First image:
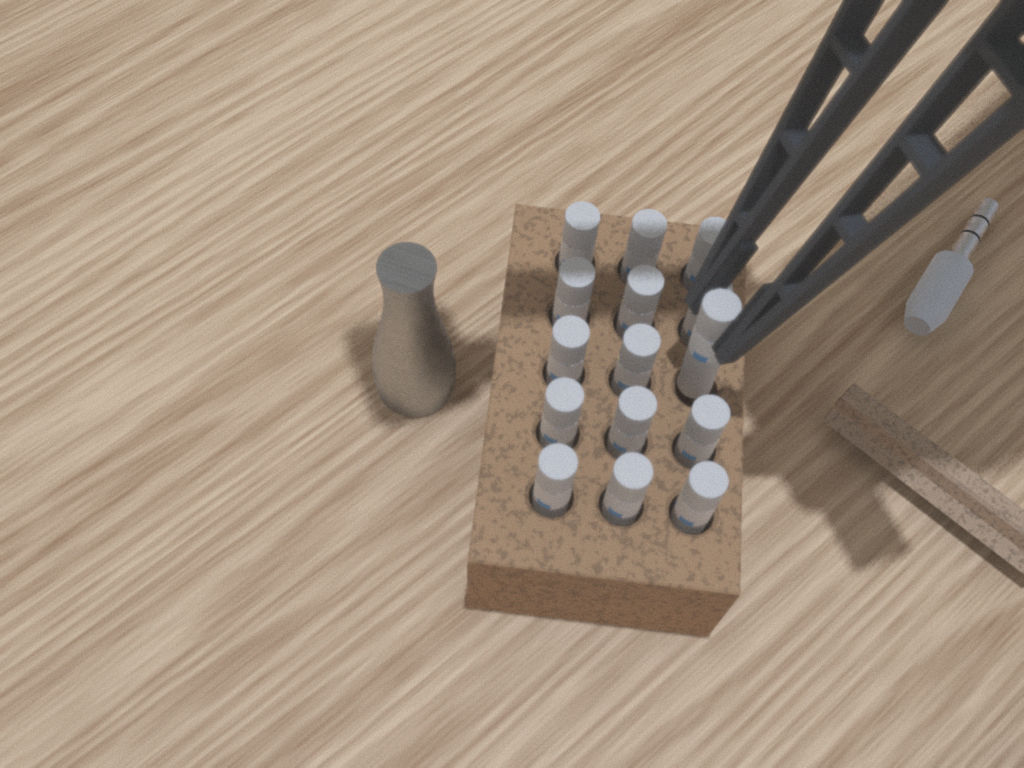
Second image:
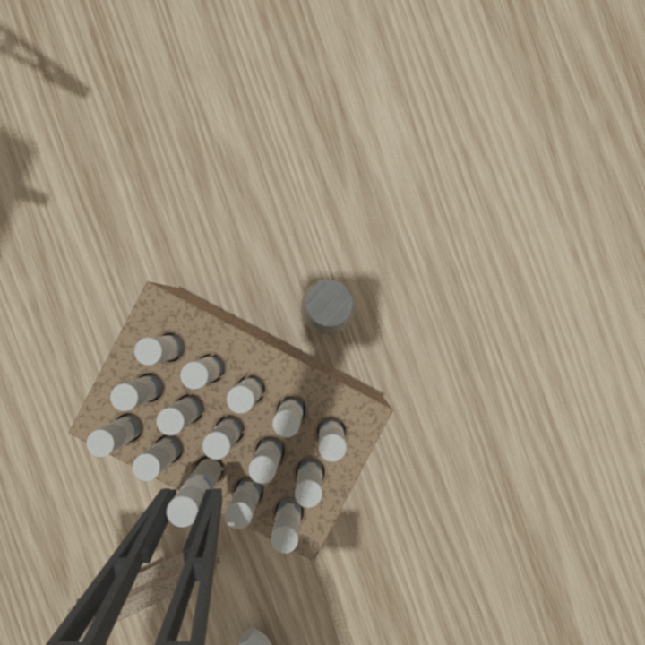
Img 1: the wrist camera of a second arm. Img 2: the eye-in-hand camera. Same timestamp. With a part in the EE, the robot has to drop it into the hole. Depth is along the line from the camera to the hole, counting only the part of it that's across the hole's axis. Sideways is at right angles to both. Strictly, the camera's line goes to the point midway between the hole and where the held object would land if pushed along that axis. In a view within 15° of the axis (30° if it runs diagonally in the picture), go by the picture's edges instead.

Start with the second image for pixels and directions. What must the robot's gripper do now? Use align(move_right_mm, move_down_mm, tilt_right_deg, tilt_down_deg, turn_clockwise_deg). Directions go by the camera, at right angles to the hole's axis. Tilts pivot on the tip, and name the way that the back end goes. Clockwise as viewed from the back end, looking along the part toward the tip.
align(-0.8, 0.6, -2, 0, 0)
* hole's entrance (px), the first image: (696, 386)
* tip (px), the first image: (693, 384)
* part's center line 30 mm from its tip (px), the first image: (715, 323)
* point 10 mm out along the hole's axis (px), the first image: (704, 369)
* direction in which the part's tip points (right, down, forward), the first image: [-0.02, 0.49, 0.87]
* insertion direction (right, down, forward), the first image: [-0.04, 0.46, 0.89]
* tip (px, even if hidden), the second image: (210, 469)
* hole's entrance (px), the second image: (208, 470)
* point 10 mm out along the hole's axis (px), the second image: (201, 480)
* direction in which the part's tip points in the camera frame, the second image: [-0.03, -0.01, 1.00]
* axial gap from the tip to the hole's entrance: 0.3 mm
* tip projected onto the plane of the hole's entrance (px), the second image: (210, 469)
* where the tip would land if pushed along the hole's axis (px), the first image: (693, 385)
